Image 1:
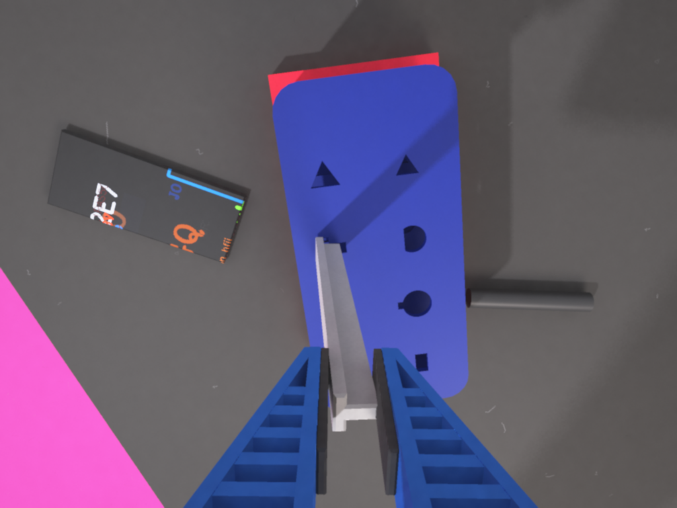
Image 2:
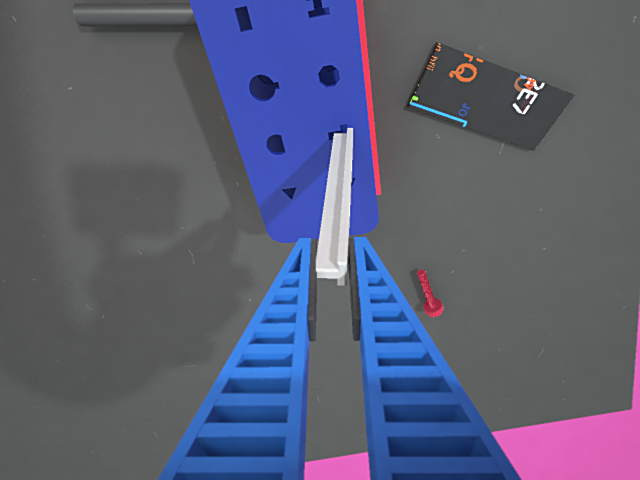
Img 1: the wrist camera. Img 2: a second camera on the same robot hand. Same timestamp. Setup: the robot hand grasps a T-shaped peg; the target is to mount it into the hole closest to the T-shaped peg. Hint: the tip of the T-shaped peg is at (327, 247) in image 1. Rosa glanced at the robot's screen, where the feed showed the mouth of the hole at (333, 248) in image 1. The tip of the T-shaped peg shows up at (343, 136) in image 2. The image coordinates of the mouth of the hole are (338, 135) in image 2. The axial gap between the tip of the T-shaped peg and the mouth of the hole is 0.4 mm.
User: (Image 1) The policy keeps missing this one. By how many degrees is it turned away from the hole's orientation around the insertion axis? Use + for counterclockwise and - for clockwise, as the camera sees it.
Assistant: -8°
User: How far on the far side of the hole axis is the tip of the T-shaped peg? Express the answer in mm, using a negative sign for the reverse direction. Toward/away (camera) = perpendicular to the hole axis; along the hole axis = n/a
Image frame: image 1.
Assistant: -0.6
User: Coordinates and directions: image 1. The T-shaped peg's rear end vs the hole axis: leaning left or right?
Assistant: Right
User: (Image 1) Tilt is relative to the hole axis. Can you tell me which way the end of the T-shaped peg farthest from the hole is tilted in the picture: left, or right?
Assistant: Right
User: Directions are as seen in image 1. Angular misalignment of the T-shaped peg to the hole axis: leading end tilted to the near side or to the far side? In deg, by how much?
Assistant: Near side, 1°
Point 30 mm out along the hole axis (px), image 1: (335, 283)
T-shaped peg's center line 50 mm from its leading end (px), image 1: (339, 317)
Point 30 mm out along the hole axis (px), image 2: (338, 169)
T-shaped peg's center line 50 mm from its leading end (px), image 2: (337, 199)
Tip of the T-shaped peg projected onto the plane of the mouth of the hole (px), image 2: (343, 136)
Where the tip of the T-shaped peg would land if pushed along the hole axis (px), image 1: (327, 247)
